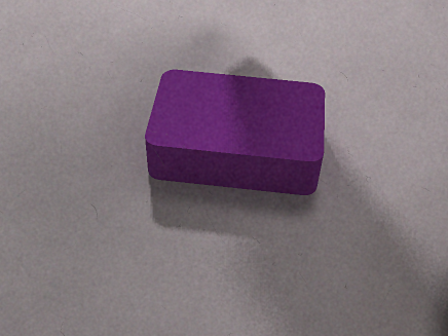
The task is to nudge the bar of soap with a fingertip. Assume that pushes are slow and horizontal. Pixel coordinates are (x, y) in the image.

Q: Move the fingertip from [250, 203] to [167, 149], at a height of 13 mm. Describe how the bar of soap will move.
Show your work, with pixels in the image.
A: In the image, it goes mostly left.
The center of mass is at [237, 130].
The push's line passes below the center of mass.
Pushing left, below the center of mass, turns it clockwise.
Answer: It slides, and turns clockwise by about 20° (seen from above).
